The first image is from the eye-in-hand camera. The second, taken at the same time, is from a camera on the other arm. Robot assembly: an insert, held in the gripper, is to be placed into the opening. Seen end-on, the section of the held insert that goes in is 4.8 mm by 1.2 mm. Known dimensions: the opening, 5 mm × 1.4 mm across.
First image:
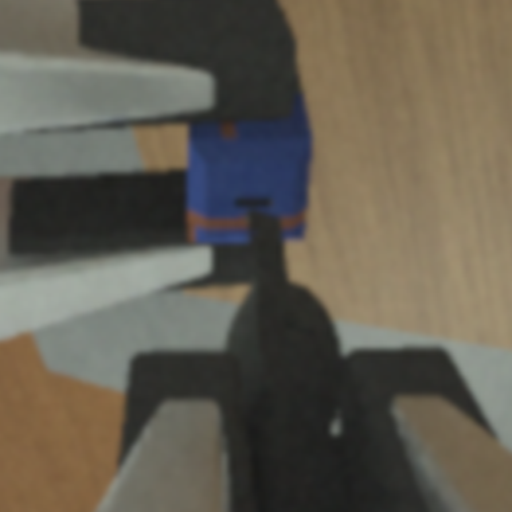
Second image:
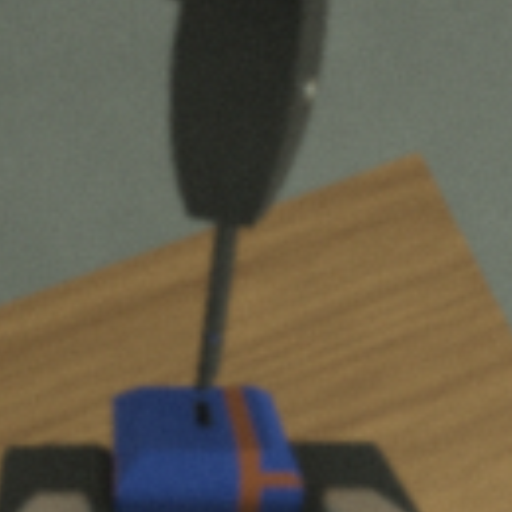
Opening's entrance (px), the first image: [253, 202]
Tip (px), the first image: [263, 215]
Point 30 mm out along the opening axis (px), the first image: [270, 355]
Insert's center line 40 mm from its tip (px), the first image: [292, 461]
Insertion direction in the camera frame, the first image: [-0.04, -0.68, 0.73]
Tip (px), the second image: [207, 381]
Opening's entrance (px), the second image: [202, 413]
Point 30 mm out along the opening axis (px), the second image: [225, 53]
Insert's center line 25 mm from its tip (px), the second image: [246, 84]
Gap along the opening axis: 3 mm
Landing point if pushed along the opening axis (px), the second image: [205, 407]
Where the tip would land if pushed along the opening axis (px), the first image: [262, 204]

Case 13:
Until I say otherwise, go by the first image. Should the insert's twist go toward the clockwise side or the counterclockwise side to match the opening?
counterclockwise

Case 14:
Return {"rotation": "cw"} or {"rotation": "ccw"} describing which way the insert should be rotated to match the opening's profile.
{"rotation": "ccw"}

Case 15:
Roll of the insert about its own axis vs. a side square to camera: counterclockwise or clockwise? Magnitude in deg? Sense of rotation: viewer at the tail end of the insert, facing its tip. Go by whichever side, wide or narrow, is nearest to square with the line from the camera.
Can't tell exactly from this view: probably between 46° clockwise and 16° clockwise. I'd look again from closer, or from another side.

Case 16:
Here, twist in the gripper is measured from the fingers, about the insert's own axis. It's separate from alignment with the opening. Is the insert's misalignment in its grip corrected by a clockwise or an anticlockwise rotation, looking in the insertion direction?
Anticlockwise

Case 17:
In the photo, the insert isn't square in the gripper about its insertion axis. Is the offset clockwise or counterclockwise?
Clockwise

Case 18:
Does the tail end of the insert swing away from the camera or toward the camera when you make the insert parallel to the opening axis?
Toward

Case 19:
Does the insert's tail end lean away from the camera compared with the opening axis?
Yes

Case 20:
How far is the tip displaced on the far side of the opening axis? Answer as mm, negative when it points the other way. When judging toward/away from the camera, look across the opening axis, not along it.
1

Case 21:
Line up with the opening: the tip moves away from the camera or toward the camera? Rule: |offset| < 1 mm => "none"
none

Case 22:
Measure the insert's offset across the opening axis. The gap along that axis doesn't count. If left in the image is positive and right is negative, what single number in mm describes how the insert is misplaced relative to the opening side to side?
-1 mm

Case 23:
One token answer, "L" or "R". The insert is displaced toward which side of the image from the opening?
R
